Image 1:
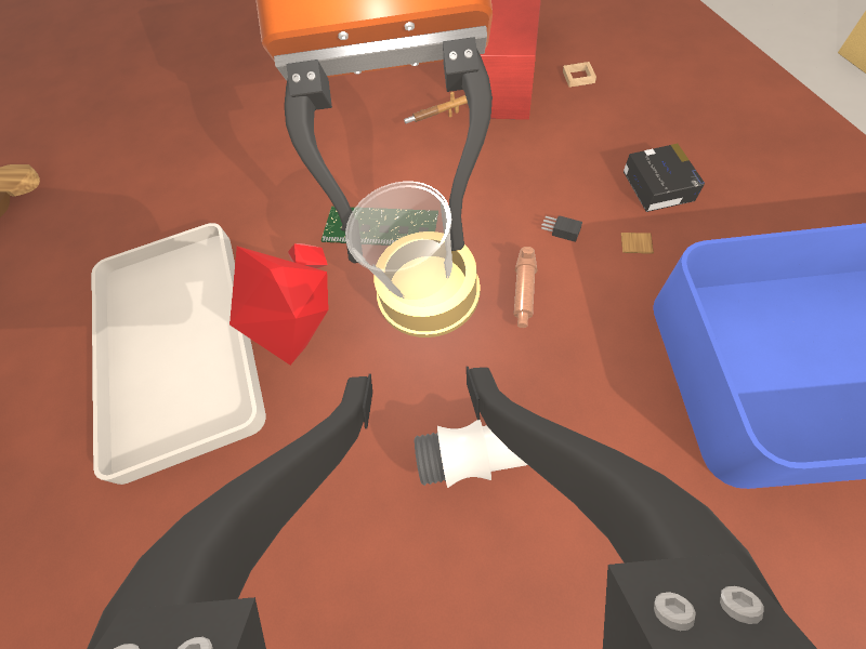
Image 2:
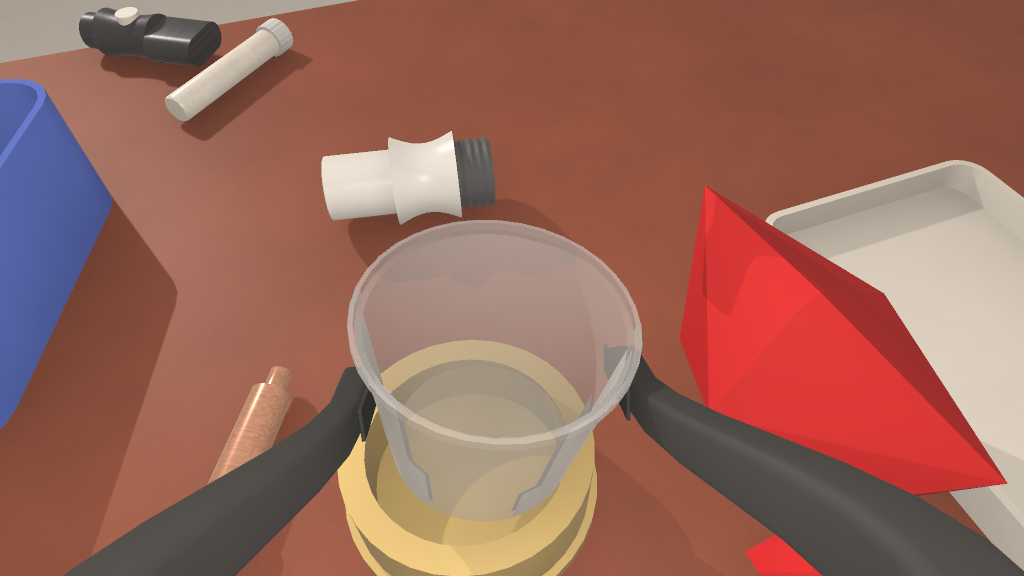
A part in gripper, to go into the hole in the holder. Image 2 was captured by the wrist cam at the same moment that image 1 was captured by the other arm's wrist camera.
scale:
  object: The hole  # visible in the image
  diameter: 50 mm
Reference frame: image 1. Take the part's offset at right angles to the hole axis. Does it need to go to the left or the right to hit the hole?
right
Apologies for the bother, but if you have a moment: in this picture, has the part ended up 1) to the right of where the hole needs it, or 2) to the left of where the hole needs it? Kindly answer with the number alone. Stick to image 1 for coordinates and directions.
2
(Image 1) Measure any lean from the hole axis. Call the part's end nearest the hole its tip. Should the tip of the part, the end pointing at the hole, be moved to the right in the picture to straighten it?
No
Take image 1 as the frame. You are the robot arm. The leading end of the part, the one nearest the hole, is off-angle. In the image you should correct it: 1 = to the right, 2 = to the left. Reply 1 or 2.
2
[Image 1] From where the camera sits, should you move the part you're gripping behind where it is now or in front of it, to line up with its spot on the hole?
In front
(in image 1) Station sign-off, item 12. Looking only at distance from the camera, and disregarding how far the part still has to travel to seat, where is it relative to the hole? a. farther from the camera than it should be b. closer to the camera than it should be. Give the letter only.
a
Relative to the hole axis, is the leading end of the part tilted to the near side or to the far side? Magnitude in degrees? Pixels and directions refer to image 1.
2° to the far side
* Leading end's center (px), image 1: [417, 268]
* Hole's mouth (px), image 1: [424, 271]
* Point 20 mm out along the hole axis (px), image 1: [421, 251]
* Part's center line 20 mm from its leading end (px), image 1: [408, 249]
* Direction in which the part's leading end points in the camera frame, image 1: [0.21, 0.41, 0.89]
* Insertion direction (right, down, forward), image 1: [0.09, 0.48, 0.87]
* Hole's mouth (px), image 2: [466, 443]
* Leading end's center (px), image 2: [481, 436]
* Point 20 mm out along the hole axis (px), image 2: [460, 401]
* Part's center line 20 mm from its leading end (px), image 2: [488, 387]
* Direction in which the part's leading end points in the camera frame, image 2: [-0.10, 0.69, 0.72]
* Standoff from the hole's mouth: 4 mm
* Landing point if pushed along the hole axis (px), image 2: [482, 444]
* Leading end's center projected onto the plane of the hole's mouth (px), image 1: [418, 272]
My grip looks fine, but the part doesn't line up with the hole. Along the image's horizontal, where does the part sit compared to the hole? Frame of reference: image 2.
To the right of it.
